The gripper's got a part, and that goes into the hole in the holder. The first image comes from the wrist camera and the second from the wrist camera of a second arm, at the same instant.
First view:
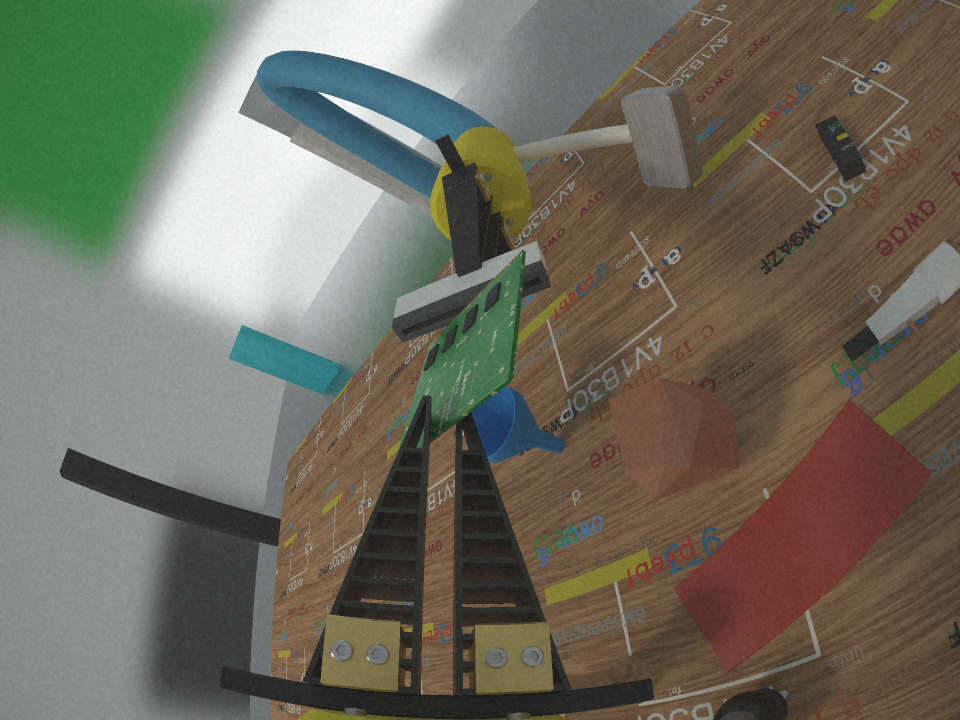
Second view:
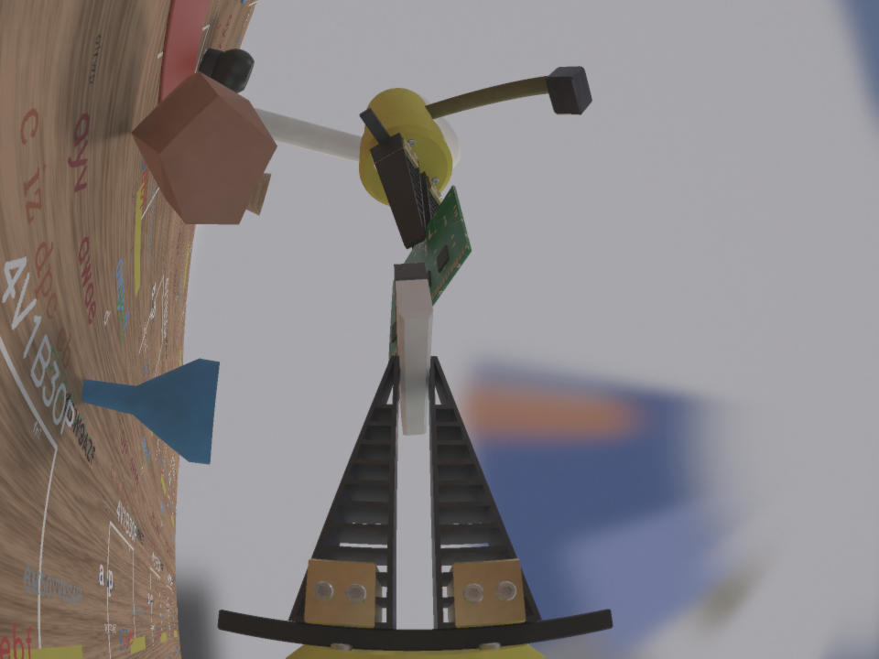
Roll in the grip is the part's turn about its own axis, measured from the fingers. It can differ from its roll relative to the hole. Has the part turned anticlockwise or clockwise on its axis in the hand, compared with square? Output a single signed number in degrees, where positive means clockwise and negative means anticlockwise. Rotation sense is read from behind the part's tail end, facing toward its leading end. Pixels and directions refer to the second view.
32

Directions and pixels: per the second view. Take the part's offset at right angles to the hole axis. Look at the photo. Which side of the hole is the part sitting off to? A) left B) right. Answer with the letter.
B

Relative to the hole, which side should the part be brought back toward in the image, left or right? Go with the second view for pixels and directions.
Left

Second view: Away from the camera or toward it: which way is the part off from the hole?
toward

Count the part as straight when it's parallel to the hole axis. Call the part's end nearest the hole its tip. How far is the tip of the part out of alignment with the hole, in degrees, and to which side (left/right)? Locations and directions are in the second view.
4 degrees, left

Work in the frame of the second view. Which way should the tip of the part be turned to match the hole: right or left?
Right

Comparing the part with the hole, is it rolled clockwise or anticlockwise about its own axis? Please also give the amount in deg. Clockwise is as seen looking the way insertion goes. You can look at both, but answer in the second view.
28 degrees anticlockwise

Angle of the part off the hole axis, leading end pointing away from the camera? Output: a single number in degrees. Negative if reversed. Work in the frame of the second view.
-7

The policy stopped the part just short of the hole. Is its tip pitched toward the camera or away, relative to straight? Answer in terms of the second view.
Its tip is pitched toward the camera.
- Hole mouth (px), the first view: (468,308)
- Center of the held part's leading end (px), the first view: (473,301)
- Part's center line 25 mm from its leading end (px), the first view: (463,342)
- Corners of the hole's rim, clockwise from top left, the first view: (401,331), (538,277), (541,284), (405,335)
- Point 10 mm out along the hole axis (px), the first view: (468,323)
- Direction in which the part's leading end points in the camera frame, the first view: [0.13, -0.70, 0.70]
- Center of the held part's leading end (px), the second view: (425,314)
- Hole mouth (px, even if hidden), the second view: (409,337)
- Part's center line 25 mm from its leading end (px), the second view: (423,278)
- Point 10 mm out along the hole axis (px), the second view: (406,319)
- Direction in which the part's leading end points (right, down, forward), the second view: [0.05, 0.65, -0.75]
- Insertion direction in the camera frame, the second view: [0.14, 0.74, -0.66]
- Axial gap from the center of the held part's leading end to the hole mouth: 6.5 mm
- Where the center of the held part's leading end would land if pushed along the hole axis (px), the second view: (427,326)
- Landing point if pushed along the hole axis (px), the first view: (473,291)

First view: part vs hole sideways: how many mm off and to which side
2.2 mm, right

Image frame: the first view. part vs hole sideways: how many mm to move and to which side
2.2 mm, left
